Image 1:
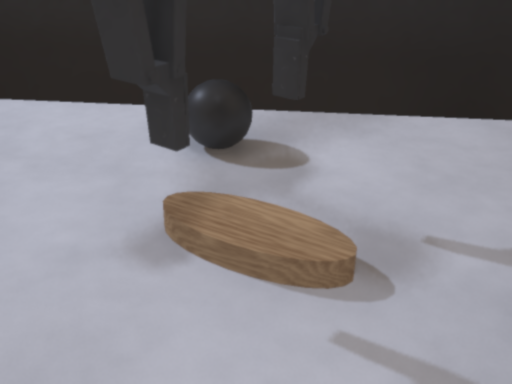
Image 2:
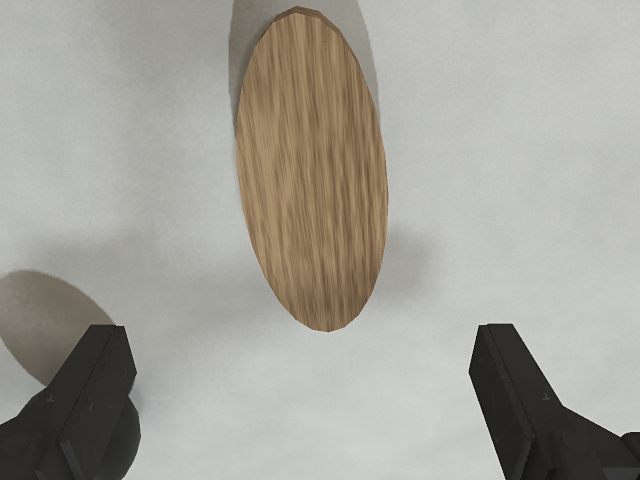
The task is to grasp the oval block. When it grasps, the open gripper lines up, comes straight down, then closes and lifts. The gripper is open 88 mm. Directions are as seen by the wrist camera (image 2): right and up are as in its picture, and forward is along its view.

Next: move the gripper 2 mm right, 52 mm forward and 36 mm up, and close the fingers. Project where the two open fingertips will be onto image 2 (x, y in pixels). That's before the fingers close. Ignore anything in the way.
[191, 217] and [433, 216]

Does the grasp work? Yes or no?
Yes

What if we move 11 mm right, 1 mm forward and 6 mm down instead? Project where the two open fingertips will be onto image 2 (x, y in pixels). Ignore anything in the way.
[174, 369] and [511, 368]

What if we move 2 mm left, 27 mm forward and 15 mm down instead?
[156, 379] and [438, 379]
